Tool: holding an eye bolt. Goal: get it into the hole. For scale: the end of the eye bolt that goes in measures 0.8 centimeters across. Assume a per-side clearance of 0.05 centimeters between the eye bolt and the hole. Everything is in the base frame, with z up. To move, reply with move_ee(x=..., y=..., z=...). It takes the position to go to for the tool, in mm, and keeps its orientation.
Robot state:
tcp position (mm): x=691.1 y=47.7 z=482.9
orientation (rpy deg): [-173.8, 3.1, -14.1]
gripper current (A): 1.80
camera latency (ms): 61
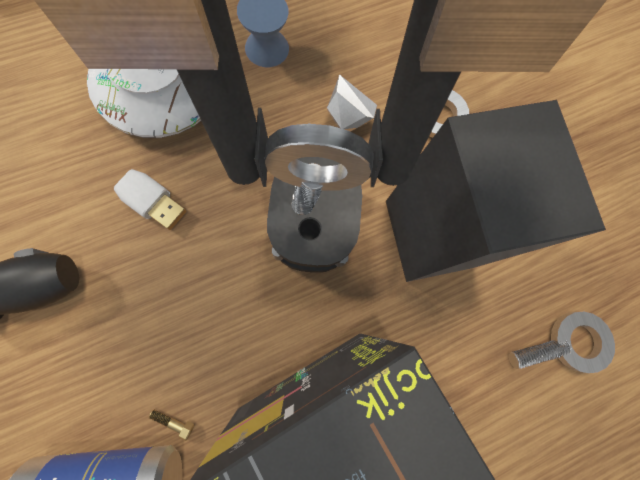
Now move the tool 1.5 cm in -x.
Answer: move_ee(x=676.1, y=47.7, z=482.9)
